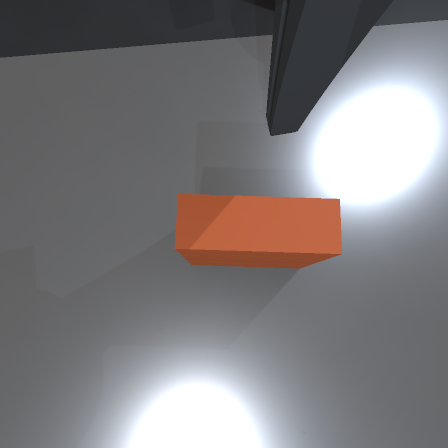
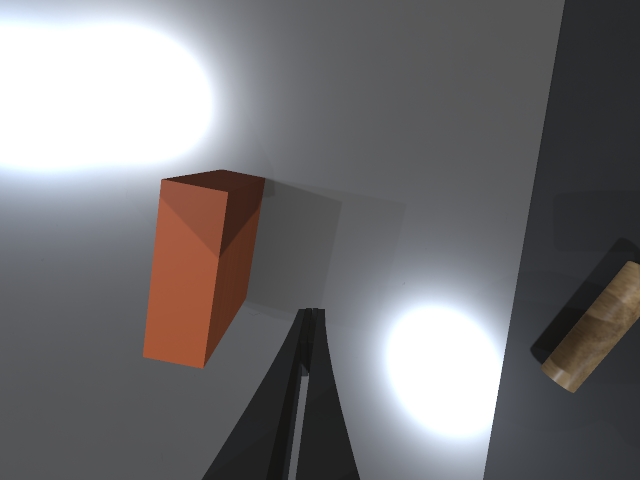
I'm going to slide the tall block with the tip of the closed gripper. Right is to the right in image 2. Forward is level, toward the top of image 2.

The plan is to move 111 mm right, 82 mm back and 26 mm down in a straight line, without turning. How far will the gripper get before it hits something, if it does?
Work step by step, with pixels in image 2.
Path of the gripper's tip: (312, 322) to (544, 462)
Height above the table: 67 mm to 42 mm
Nothing is in the way.
Answer: All the way
